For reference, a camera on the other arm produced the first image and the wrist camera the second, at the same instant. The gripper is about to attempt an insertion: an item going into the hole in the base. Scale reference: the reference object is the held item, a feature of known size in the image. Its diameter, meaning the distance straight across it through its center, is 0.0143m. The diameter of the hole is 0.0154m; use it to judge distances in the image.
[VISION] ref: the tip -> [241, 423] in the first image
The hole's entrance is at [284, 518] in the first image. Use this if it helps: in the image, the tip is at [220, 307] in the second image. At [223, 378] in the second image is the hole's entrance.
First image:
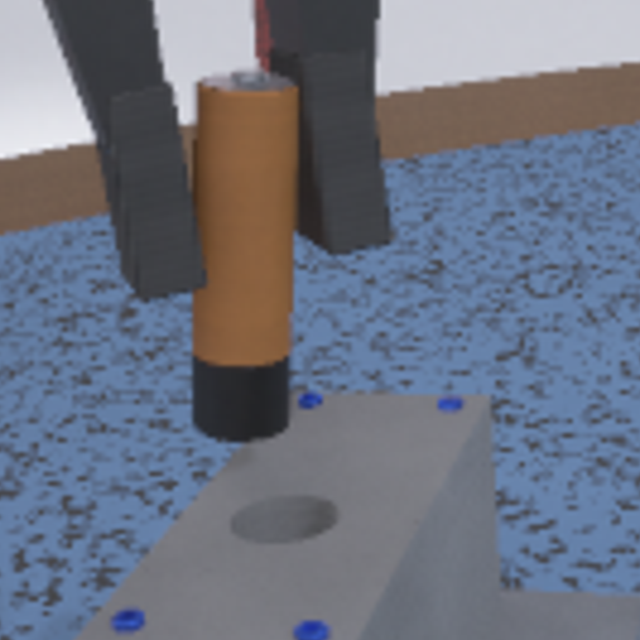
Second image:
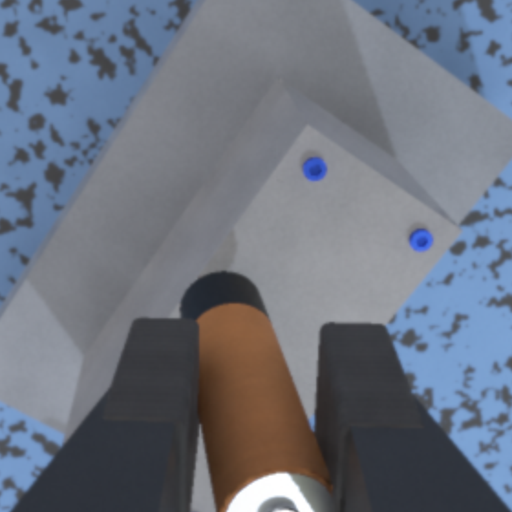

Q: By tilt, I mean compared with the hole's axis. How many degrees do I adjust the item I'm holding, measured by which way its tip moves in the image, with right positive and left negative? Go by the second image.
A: 5°
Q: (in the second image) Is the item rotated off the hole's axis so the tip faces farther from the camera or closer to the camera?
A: closer
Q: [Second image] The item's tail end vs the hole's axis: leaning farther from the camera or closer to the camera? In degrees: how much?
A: farther, 4°
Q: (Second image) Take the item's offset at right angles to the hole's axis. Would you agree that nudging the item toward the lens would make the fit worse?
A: Yes
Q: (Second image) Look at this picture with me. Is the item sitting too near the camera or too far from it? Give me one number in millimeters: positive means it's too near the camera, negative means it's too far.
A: +19 mm
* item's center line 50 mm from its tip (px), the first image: [248, 81]
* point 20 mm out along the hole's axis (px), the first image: [269, 380]
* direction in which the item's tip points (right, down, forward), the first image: [-0.11, 0.89, 0.44]
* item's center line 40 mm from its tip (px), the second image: [264, 460]
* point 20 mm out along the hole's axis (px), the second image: [228, 440]
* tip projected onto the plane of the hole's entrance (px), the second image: [219, 288]
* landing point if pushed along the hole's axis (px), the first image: [247, 471]
